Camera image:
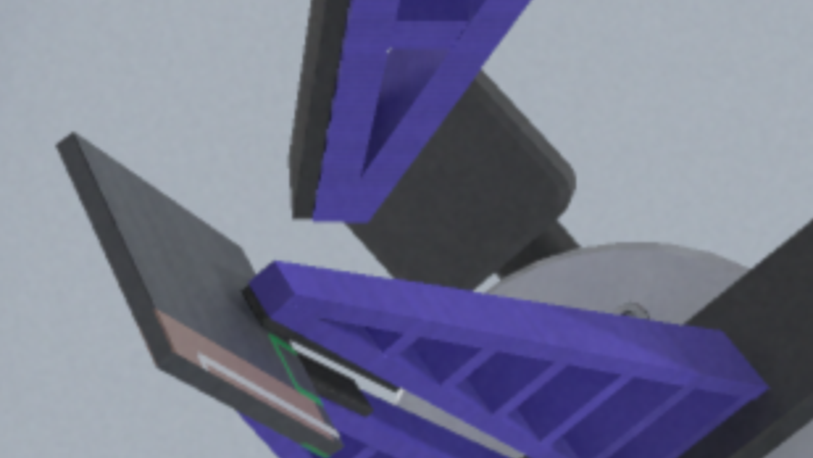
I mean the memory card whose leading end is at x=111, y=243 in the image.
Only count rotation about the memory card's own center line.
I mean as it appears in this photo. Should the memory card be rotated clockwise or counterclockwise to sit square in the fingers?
counterclockwise
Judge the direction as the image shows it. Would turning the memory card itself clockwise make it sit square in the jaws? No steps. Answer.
no
